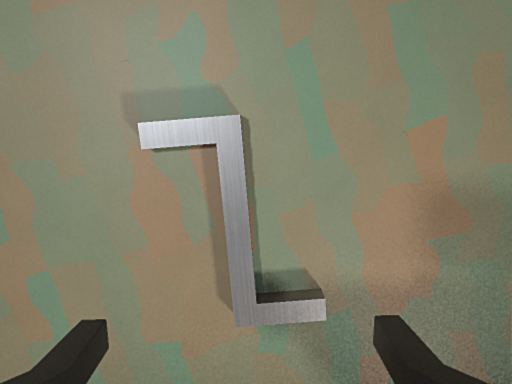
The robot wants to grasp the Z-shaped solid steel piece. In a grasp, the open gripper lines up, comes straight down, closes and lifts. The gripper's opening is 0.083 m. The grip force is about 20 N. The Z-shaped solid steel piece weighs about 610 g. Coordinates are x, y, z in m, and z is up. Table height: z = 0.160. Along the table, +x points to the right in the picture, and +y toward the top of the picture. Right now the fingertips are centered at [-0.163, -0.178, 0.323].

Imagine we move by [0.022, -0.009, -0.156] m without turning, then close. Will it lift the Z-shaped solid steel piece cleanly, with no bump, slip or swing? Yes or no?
Yes

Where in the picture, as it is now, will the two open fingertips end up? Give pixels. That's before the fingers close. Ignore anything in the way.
[221, 223] and [334, 222]
